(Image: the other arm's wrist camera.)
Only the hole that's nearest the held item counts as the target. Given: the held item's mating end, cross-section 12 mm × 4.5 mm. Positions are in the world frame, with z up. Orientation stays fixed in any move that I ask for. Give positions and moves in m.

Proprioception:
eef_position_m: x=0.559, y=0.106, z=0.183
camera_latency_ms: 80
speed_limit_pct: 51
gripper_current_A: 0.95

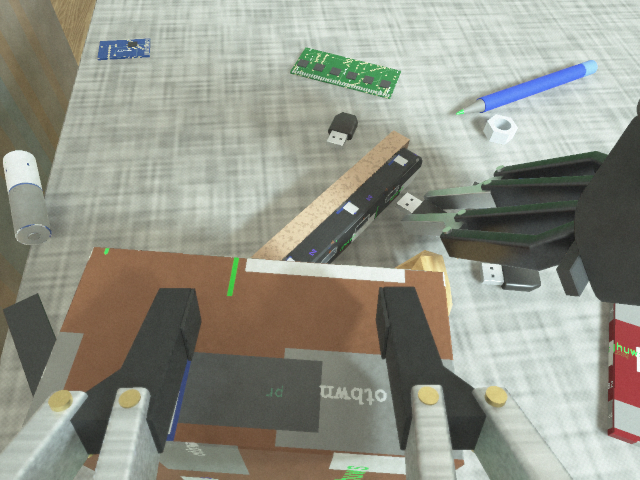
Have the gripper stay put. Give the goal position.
x=0.559, y=0.106, z=0.183
